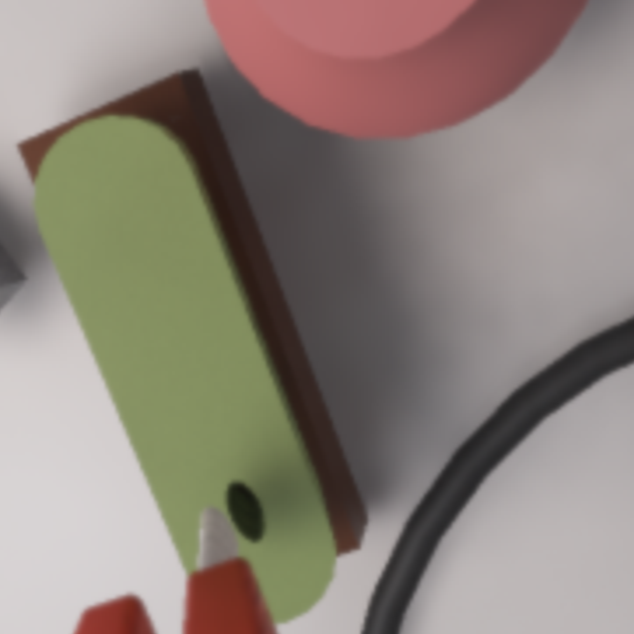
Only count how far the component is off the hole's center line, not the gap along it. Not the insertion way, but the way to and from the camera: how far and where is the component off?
1 mm too far from the camera
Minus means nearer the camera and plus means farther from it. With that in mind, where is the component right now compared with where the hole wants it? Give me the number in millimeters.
+1 mm
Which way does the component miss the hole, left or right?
left
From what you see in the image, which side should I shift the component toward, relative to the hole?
The right
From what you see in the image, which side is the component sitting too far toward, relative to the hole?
The left
